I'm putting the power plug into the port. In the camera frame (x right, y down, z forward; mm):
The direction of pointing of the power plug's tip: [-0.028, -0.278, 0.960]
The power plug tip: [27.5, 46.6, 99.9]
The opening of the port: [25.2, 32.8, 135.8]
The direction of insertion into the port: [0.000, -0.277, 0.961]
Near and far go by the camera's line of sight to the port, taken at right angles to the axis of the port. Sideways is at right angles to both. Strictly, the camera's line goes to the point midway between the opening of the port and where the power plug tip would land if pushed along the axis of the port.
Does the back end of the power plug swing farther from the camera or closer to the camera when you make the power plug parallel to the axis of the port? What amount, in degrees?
0.6° closer
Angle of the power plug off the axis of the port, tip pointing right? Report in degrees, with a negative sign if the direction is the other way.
-1.5
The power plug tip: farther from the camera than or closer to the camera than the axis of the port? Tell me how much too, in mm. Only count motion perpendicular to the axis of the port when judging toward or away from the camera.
3.9 mm farther
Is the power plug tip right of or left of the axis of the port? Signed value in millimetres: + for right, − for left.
1.0
